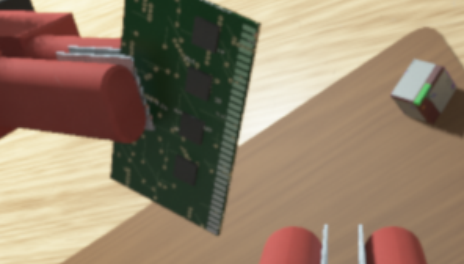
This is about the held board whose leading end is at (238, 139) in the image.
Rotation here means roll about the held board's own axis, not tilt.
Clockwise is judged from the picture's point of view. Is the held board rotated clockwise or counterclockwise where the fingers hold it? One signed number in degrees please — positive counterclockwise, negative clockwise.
-7
